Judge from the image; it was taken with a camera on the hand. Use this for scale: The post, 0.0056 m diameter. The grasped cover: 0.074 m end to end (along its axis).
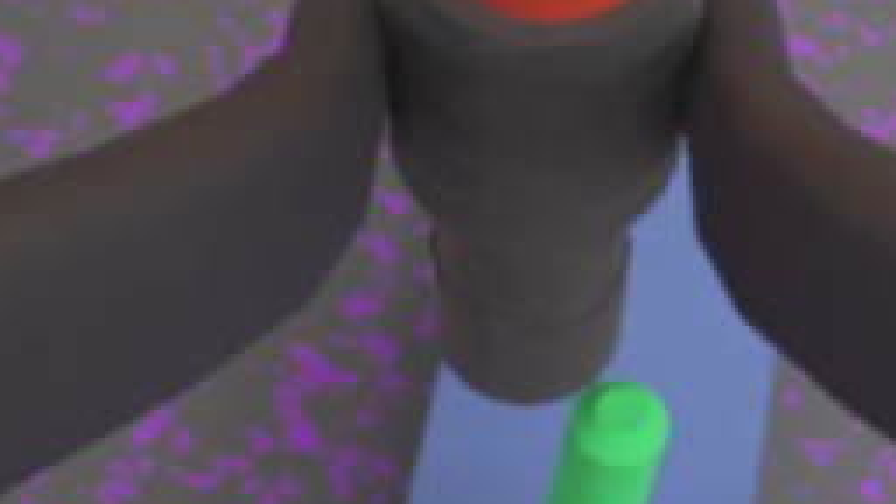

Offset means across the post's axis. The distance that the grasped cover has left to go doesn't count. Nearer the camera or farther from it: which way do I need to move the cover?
Nearer the camera.

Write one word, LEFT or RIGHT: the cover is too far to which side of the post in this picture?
LEFT

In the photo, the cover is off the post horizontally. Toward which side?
The left side

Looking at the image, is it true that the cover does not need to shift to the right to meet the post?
No

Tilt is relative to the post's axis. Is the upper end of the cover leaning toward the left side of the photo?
Yes

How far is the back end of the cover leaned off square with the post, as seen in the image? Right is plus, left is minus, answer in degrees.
-4°

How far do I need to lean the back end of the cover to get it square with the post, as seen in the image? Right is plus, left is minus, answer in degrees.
4°

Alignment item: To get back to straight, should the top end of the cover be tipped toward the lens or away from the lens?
The top end should be tipped 6° away from the lens.
